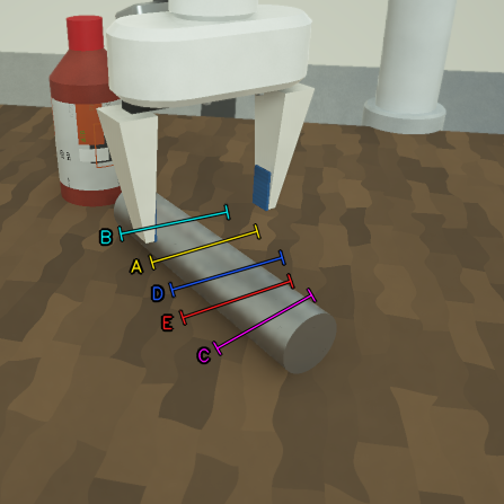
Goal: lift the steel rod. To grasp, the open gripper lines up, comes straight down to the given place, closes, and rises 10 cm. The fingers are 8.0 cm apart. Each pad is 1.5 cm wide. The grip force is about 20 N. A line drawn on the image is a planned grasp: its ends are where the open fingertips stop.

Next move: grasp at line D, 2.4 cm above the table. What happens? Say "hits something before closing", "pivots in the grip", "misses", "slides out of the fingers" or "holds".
slides out of the fingers
